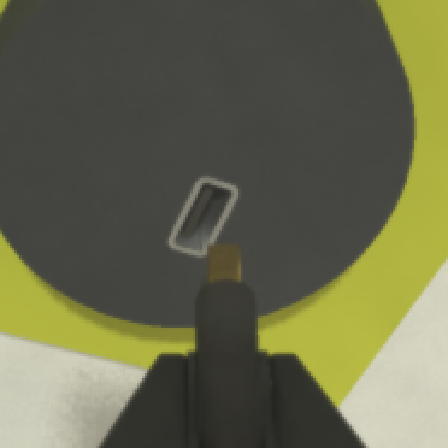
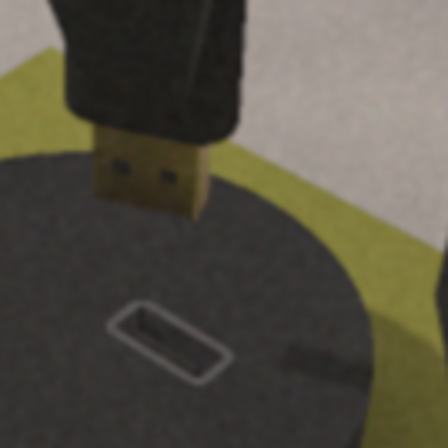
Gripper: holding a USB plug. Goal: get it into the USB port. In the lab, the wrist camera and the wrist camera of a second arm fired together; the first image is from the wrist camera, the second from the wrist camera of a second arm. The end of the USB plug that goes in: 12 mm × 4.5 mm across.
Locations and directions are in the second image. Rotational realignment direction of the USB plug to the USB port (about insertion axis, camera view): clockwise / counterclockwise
clockwise
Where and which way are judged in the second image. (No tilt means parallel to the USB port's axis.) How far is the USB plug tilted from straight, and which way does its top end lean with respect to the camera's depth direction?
3 degrees, top end toward the camera
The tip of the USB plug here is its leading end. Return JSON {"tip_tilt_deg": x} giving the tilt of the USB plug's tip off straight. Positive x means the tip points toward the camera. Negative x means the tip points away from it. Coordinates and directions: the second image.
{"tip_tilt_deg": -3}
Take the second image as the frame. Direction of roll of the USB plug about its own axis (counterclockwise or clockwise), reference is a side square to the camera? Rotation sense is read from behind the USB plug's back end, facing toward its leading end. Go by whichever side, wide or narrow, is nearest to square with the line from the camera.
clockwise
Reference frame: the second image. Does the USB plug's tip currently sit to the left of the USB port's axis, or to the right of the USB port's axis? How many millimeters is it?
left, 3.3 mm
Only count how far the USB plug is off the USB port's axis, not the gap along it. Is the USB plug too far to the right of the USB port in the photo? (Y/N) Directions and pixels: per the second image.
N
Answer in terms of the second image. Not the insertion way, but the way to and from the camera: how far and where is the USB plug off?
2.3 mm too far from the camera
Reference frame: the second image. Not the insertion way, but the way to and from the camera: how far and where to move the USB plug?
2.3 mm closer to the camera
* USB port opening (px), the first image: (202, 218)
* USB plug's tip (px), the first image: (222, 276)
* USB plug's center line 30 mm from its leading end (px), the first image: (228, 426)
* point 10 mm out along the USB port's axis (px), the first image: (207, 257)
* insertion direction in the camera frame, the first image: [-0.06, -0.73, 0.68]
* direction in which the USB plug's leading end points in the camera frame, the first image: [0.00, -0.72, 0.69]
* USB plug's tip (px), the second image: (150, 197)
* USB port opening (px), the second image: (169, 341)
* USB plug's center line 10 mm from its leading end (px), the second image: (151, 128)
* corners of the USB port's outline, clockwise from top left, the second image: (112, 326), (141, 304), (227, 356), (198, 380)
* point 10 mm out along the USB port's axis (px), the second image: (174, 277)
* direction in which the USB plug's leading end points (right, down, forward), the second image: [0.03, 0.75, 0.66]
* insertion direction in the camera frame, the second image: [-0.01, 0.78, 0.62]
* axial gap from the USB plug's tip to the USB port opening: 19.4 mm
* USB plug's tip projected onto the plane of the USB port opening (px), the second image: (142, 325)
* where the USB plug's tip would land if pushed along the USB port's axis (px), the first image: (211, 198)
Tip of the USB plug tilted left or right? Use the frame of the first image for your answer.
Right
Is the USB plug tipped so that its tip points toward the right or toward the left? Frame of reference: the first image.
Its tip points toward the right.
